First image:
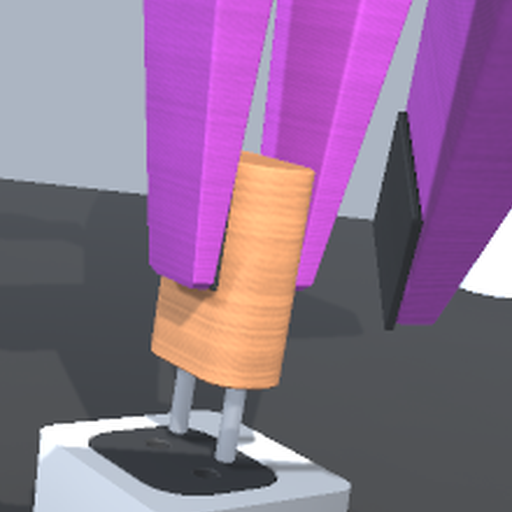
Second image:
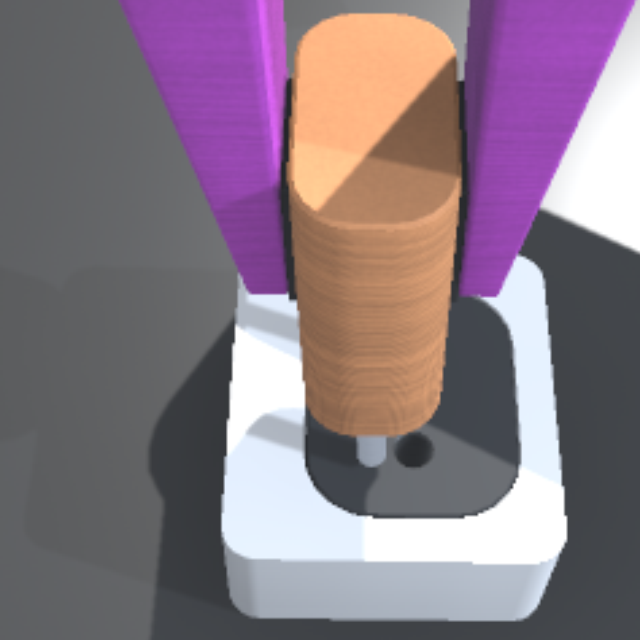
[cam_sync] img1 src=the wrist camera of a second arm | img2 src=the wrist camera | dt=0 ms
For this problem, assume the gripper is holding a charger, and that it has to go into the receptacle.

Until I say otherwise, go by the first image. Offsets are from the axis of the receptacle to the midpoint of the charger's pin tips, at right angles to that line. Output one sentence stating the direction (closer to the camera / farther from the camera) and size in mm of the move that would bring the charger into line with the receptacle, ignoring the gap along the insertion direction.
Move it 5.3 mm closer to the camera.
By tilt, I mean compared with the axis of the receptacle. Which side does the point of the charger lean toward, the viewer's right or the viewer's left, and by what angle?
The viewer's left, 2°
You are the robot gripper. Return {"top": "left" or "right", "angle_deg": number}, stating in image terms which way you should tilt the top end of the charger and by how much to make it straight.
{"top": "left", "angle_deg": 2}
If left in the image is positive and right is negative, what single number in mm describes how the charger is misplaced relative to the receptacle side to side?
-3.9 mm
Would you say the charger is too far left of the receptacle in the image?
No
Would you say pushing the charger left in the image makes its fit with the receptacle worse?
No
